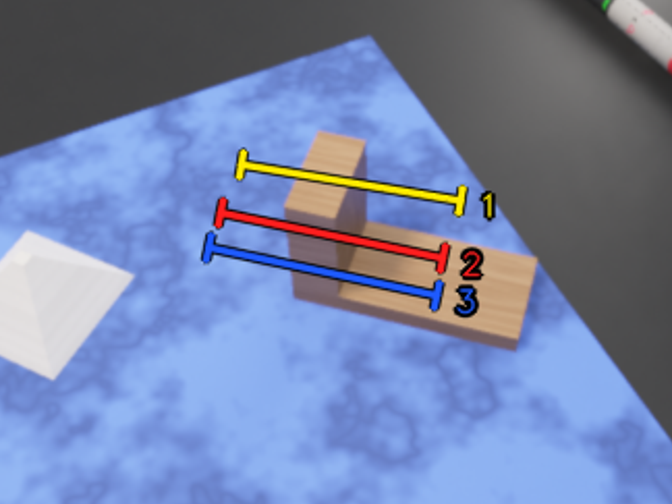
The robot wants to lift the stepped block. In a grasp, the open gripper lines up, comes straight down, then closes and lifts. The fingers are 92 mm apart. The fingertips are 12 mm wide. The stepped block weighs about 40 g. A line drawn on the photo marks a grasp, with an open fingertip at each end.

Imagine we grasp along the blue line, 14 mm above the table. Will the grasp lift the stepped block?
Yes
